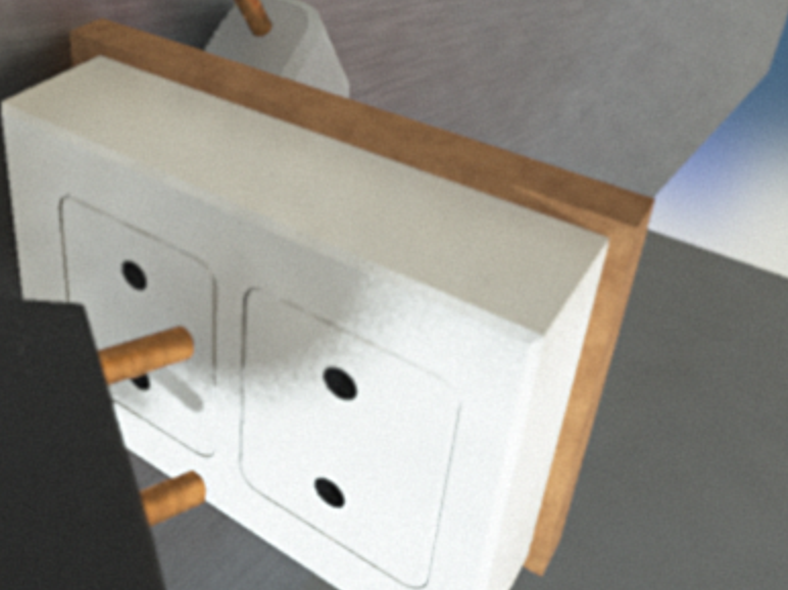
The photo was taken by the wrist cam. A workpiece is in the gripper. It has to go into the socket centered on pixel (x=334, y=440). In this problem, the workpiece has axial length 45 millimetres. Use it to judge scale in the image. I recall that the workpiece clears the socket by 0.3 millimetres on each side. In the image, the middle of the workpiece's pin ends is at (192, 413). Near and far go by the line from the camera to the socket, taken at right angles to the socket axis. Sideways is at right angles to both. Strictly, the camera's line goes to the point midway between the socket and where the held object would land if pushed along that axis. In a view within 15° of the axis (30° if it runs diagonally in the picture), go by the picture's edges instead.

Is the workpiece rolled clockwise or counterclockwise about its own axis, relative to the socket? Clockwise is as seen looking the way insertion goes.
Counterclockwise

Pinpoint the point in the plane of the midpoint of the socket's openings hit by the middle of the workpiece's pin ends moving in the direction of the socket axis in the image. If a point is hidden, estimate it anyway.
(226, 381)

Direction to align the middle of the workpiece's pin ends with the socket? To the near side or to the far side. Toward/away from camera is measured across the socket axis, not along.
Near side

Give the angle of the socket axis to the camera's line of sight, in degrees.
53

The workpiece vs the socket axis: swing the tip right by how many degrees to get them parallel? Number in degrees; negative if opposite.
-19

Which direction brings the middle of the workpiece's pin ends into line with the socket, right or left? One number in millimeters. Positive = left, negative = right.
-14.8

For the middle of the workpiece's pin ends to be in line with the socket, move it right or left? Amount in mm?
14.8 mm right

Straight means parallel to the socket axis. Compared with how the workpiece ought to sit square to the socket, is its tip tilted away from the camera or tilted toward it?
Away from the camera
